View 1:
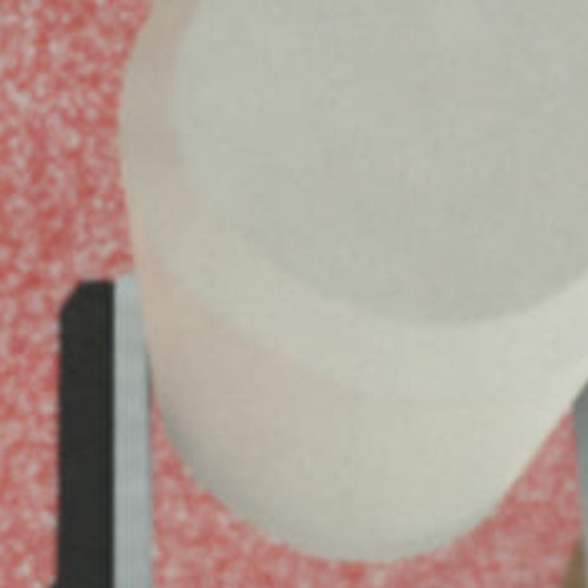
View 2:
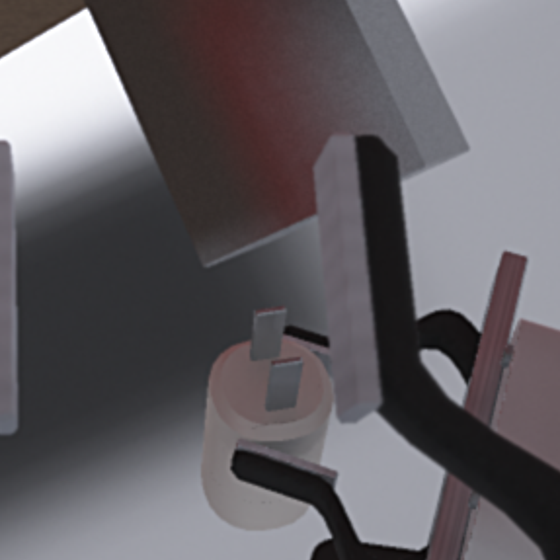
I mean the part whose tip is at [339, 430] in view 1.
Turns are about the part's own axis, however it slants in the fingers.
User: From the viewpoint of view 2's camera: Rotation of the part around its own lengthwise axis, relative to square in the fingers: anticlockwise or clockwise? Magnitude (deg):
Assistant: anticlockwise, 32 degrees
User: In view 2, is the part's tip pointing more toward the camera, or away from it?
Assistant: toward
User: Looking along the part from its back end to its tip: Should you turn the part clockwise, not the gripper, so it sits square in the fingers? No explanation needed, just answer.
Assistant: no
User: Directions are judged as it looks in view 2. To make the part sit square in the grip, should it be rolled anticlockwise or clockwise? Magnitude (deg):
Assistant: clockwise, 32 degrees
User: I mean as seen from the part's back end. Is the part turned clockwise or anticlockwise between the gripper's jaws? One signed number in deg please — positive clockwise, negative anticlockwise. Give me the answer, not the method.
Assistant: 32
